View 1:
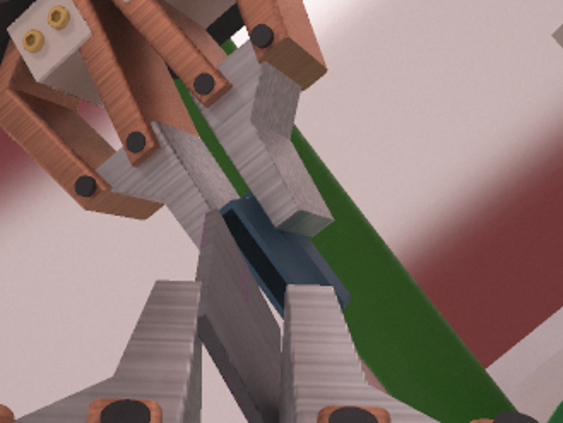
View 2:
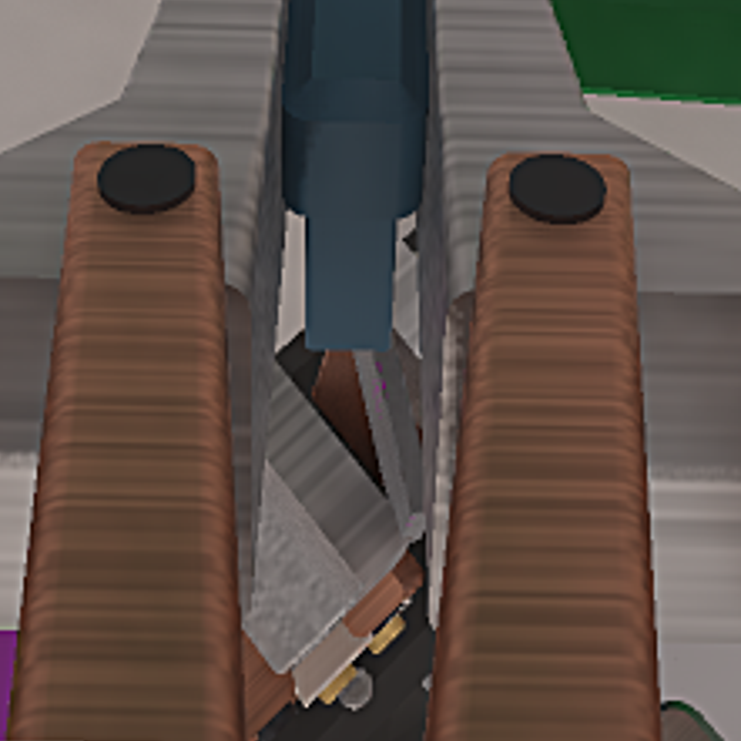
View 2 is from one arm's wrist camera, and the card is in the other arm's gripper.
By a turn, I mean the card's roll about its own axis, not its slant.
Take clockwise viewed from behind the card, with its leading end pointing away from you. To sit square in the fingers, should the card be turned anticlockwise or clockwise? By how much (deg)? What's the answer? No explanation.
clockwise, 27 degrees
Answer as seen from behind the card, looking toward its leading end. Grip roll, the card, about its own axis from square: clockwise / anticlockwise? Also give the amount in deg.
anticlockwise, 27 degrees
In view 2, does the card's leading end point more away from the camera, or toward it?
toward
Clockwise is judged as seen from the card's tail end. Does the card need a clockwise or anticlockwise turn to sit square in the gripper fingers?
clockwise
